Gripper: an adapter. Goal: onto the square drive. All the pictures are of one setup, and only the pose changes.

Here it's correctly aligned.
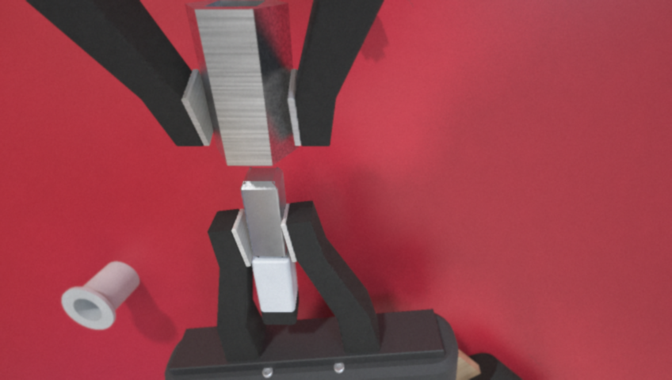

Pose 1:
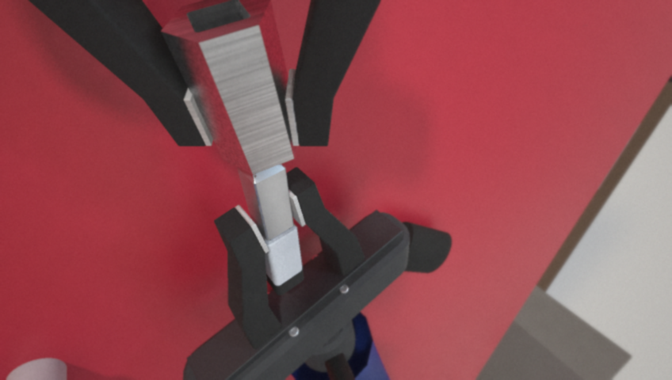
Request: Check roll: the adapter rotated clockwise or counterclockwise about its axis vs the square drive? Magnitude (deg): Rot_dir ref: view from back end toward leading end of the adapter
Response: clockwise, 14°
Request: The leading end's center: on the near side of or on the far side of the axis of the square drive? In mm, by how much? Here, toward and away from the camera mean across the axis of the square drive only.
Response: far side, 0.3 mm
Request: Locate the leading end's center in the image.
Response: (262, 145)
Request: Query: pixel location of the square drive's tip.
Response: (260, 162)

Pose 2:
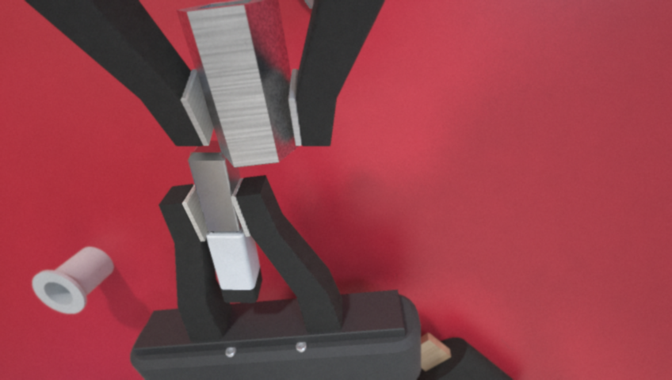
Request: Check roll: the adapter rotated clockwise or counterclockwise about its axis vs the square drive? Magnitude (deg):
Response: counterclockwise, 3°
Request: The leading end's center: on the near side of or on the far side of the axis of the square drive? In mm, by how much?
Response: near side, 11.4 mm
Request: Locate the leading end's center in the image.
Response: (262, 148)
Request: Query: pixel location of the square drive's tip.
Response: (210, 146)

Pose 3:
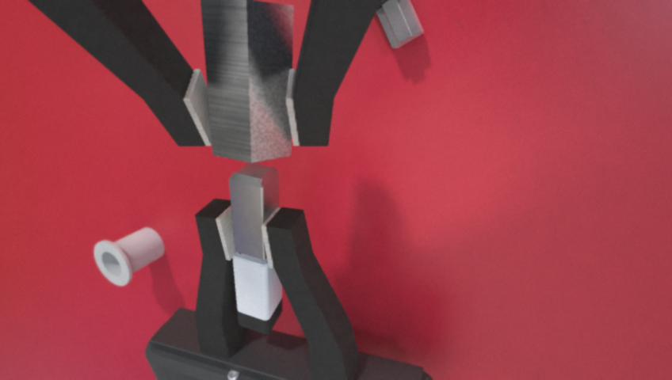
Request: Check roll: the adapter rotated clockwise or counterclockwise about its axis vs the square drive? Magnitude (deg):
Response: clockwise, 3°
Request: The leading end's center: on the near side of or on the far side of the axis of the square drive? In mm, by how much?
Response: near side, 0.1 mm
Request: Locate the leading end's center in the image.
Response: (253, 149)
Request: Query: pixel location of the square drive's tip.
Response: (254, 169)
